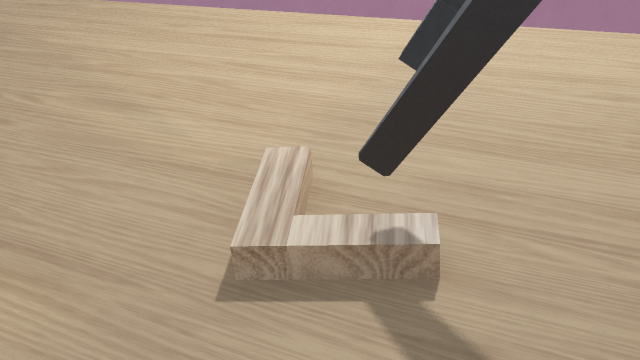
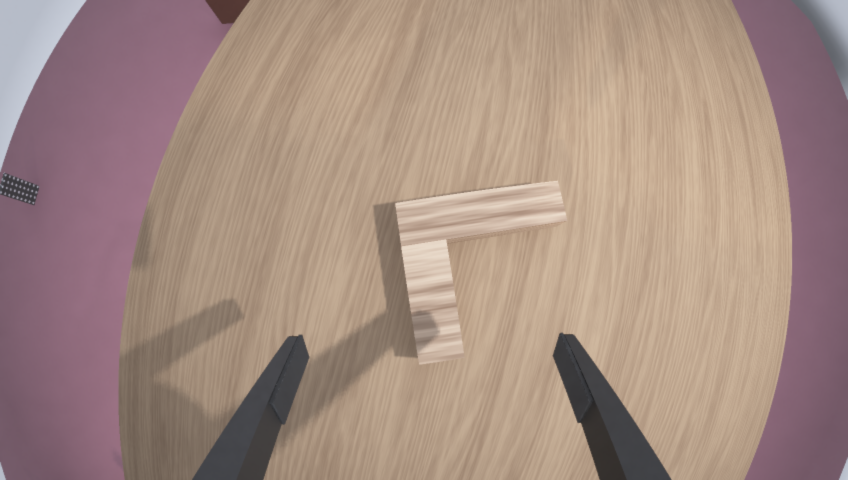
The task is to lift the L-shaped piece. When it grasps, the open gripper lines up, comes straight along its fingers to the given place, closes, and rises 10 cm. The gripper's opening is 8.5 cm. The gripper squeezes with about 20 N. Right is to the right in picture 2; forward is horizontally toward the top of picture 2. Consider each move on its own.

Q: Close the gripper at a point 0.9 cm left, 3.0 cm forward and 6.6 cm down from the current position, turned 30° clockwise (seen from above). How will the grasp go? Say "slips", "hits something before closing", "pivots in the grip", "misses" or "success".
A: success

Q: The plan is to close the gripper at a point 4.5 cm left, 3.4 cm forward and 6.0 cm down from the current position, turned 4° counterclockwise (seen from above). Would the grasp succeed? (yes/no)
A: no

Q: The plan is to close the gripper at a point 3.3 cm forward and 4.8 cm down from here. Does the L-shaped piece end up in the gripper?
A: No.

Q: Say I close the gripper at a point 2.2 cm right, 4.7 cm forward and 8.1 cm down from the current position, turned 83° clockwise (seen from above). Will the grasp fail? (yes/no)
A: yes

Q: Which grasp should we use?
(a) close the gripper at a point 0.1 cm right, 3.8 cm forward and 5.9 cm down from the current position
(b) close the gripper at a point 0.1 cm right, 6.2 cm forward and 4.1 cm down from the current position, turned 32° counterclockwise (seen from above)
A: (a)

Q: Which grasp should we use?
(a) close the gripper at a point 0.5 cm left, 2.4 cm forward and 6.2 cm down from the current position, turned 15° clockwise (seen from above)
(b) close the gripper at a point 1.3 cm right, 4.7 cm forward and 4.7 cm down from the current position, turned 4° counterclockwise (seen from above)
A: (a)

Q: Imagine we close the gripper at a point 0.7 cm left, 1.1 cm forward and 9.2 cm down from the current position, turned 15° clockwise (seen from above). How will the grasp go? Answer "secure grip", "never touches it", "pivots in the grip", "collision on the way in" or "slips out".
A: collision on the way in
